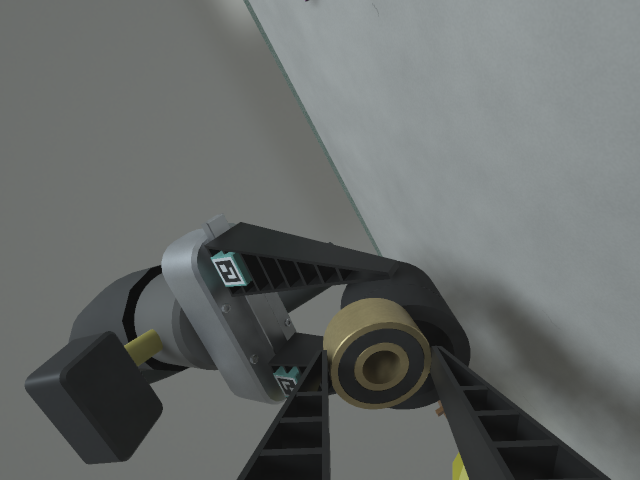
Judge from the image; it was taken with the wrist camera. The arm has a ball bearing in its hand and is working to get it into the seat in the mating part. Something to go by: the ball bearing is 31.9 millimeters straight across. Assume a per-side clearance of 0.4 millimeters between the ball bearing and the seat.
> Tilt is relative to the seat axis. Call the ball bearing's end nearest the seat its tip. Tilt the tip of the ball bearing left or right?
Right

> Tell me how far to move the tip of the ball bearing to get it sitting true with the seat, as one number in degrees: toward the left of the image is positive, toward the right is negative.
-8°

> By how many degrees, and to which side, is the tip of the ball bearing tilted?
8° to the left

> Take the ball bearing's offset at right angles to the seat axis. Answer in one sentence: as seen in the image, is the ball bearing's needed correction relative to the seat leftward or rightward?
Its needed correction is rightward.

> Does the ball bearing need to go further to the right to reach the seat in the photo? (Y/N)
Y

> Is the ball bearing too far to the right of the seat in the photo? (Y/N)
N

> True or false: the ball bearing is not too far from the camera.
True
